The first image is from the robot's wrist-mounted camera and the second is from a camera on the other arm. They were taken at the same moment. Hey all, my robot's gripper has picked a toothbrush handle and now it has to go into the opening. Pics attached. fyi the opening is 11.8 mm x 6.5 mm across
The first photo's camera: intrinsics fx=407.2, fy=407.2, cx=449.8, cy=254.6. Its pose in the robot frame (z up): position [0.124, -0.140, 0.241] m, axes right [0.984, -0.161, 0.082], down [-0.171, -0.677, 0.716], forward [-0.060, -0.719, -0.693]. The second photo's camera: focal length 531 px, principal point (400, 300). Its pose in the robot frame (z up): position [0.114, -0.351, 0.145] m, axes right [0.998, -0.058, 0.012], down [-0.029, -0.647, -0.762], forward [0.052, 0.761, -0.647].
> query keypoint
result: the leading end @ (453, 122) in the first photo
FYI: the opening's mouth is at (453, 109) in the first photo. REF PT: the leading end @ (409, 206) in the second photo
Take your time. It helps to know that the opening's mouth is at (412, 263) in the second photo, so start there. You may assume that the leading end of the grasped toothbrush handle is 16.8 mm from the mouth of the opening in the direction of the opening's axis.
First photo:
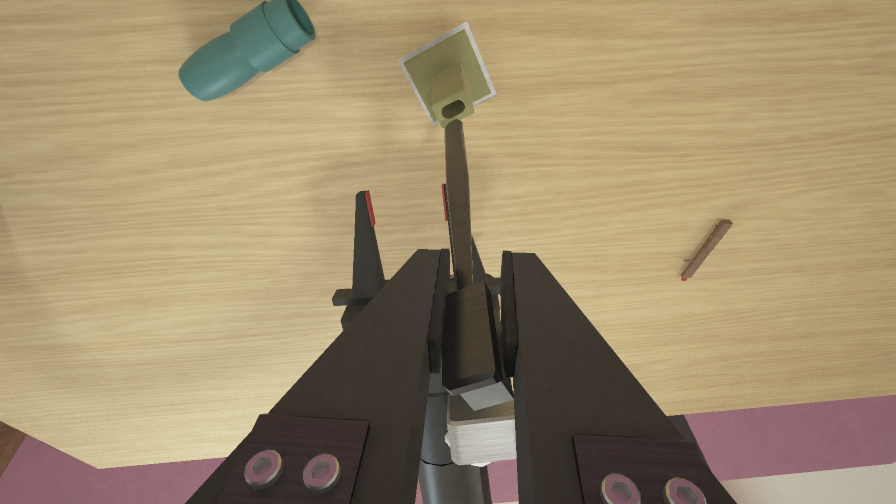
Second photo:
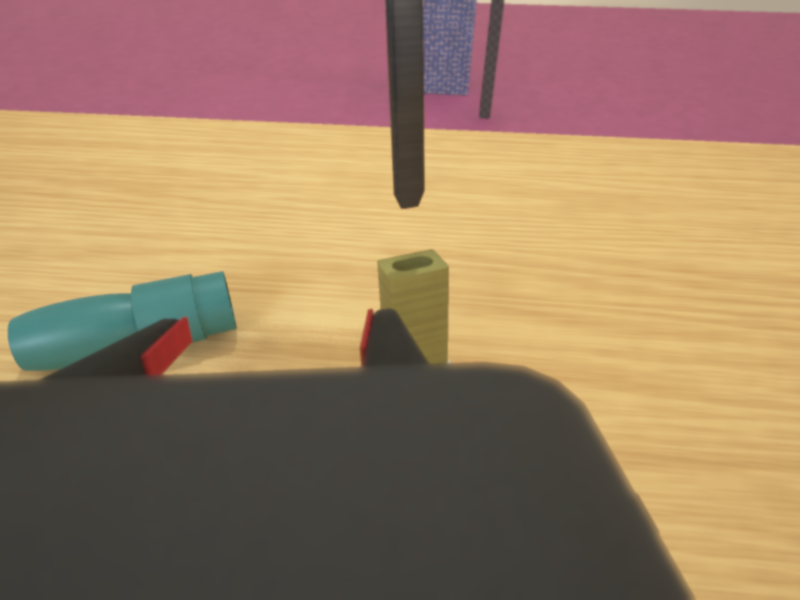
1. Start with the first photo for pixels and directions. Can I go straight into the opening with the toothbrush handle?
Yes. It's lined up and straight, so push it straight in.
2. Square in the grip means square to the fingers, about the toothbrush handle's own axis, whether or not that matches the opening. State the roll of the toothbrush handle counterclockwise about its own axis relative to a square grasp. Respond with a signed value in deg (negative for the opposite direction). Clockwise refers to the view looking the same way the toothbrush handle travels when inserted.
26
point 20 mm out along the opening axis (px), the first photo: (454, 125)
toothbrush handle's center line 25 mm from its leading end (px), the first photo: (454, 146)
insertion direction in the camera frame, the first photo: [-0.02, -0.62, 0.78]
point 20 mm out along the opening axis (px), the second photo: (410, 195)
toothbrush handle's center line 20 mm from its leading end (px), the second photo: (407, 128)
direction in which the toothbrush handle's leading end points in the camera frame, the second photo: [0.03, 0.84, 0.54]
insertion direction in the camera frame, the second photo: [0.04, 0.84, 0.54]
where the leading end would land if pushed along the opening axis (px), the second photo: (411, 263)
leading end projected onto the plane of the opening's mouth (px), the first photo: (452, 109)
